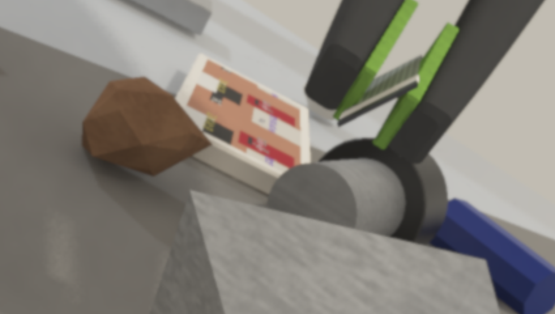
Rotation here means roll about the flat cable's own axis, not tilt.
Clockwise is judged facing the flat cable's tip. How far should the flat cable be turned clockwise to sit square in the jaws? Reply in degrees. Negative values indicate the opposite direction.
-30
